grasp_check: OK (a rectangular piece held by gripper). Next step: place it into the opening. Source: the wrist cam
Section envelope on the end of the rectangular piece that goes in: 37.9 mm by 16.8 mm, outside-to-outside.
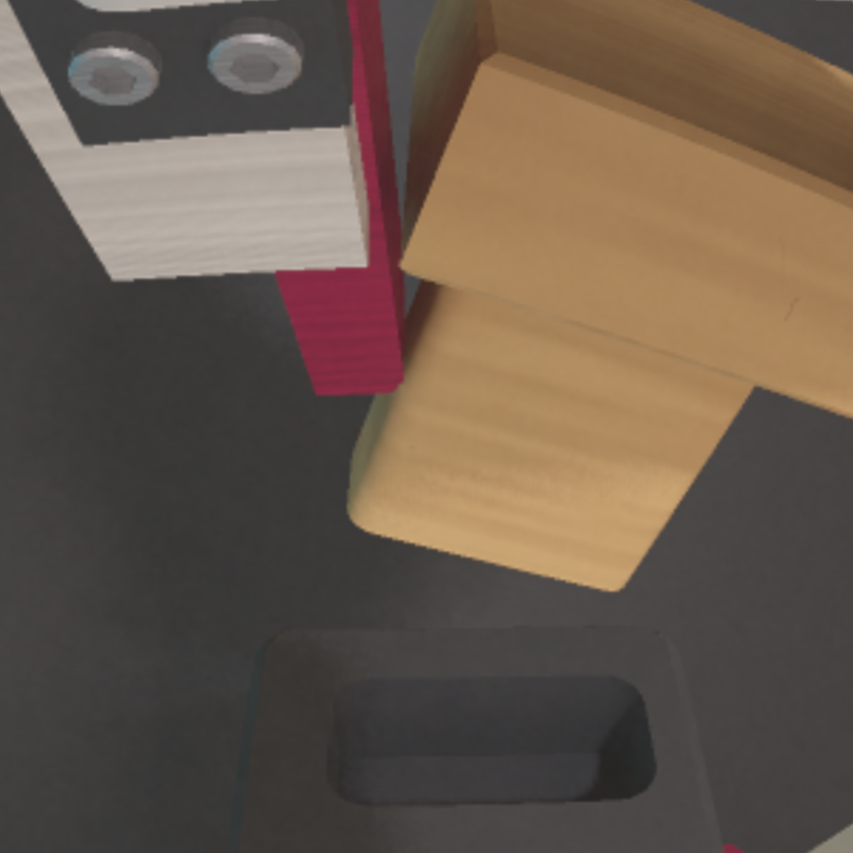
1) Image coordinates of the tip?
(490,516)

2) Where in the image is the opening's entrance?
(490,738)

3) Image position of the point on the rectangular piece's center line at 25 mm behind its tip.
(567,367)

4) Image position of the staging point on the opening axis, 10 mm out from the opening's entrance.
(492,688)

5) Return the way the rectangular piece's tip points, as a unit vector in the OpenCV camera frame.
[-0.36, 0.72, 0.60]

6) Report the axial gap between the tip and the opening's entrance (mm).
22.0

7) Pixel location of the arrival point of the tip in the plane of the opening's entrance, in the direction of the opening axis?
(486,634)

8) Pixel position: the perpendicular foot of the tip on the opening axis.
(495,620)

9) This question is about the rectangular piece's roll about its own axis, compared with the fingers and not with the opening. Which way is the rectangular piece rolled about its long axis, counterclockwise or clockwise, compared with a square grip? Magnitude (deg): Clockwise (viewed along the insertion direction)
1 deg clockwise

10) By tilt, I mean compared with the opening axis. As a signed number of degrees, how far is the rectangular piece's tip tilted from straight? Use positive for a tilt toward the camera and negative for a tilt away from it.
-2°

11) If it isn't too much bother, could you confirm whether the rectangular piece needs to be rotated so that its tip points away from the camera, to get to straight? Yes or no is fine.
No

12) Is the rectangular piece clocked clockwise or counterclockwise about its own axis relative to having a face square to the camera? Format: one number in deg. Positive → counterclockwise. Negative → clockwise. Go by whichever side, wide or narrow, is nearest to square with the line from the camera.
20

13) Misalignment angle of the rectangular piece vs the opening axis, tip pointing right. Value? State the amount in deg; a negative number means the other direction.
-20

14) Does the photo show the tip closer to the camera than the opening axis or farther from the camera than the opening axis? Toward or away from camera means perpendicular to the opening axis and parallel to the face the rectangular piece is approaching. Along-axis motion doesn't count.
Farther

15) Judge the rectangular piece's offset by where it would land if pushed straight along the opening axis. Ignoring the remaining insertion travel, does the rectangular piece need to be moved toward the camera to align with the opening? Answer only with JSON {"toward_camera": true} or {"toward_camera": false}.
{"toward_camera": true}
